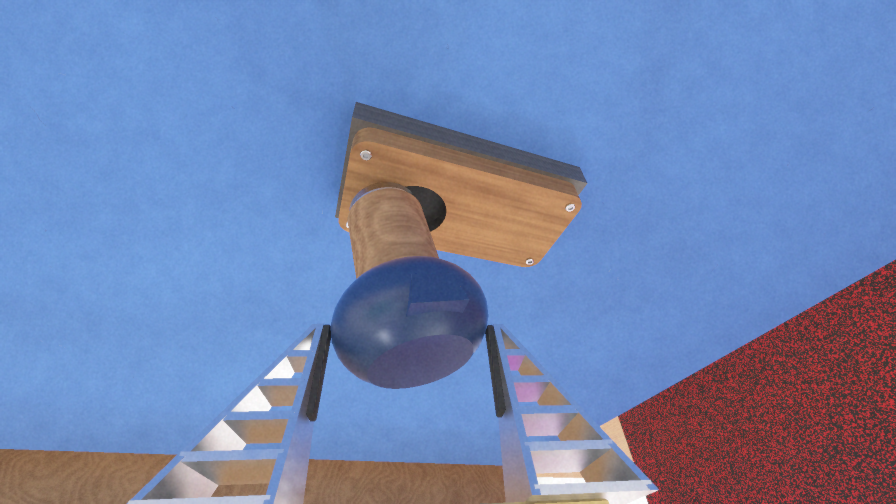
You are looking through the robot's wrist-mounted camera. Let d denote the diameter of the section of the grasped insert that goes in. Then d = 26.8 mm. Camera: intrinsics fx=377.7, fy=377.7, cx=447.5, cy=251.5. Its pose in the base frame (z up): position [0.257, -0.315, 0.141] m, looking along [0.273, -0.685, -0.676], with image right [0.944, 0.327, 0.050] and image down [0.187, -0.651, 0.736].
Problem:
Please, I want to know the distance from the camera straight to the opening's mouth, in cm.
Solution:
15.9 cm
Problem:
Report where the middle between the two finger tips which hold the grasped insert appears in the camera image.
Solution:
[410, 328]
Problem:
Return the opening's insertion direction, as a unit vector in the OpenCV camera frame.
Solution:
[-0.05, -0.74, 0.68]
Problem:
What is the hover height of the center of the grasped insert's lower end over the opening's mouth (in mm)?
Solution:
3.0 mm
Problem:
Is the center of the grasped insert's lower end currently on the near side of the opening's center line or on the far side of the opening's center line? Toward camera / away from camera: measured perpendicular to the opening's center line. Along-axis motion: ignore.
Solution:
Near side
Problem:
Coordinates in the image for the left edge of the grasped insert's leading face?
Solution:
[350, 210]
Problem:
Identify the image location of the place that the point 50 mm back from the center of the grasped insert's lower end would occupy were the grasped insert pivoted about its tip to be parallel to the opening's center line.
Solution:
[372, 313]
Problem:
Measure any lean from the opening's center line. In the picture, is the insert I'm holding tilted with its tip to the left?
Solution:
Yes
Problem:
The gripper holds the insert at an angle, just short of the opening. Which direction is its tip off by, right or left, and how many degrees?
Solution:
Left, 13 degrees
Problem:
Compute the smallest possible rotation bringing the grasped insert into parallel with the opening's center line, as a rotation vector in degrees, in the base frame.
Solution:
[2, -13, 0]
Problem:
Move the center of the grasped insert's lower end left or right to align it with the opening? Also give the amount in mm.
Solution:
Right, 12.5 mm
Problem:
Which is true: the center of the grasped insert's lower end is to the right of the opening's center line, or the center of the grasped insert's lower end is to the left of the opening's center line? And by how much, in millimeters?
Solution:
Left, 12.5 mm
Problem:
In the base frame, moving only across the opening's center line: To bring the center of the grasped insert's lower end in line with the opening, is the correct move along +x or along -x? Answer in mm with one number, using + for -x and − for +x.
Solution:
-13.0
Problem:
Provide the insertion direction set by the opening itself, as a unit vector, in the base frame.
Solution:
[0.00, 0.00, -1.00]
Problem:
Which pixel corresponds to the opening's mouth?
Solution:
[414, 211]
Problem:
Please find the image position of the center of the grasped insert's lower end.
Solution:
[383, 207]
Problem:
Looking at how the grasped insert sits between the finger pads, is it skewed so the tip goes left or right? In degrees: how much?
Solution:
Left, 13°
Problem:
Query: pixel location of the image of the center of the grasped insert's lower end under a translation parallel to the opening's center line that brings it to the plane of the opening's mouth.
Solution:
[383, 202]
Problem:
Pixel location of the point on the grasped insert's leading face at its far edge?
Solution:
[382, 230]
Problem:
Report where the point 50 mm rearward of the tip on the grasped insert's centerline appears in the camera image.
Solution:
[409, 311]
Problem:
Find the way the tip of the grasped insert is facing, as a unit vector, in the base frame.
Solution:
[-0.22, -0.04, -0.97]
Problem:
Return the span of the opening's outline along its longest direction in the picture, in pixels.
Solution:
65 px
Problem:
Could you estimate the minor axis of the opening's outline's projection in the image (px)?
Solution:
49 px
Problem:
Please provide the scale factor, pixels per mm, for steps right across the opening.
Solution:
2.4
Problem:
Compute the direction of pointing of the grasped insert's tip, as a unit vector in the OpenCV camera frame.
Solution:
[-0.27, -0.73, 0.63]
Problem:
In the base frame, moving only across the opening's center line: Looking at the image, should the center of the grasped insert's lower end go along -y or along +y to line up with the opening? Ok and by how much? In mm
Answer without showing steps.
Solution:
-y, 1.3 mm
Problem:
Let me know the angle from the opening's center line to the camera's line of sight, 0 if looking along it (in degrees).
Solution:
41°
